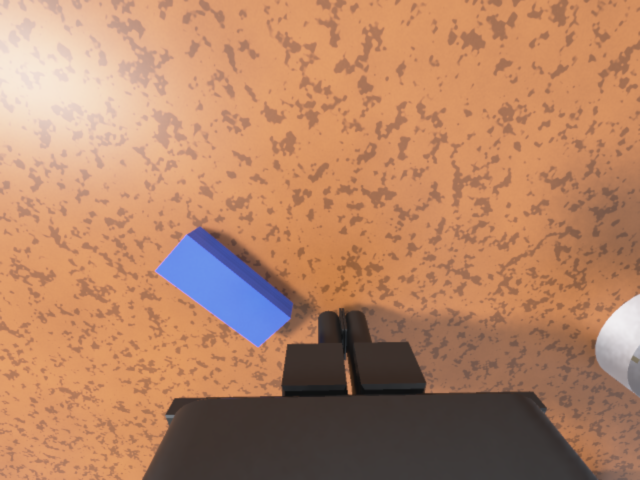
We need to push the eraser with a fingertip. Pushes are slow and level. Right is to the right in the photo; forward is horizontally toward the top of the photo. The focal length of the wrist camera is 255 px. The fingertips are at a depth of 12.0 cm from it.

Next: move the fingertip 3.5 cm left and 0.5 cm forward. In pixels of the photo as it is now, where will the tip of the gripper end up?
(264, 313)

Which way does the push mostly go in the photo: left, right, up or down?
left

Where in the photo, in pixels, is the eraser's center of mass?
(229, 288)

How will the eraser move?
It slides, and turns clockwise by about 10° (seen from above).

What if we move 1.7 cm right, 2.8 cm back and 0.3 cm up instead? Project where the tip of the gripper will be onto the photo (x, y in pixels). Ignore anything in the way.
(374, 374)
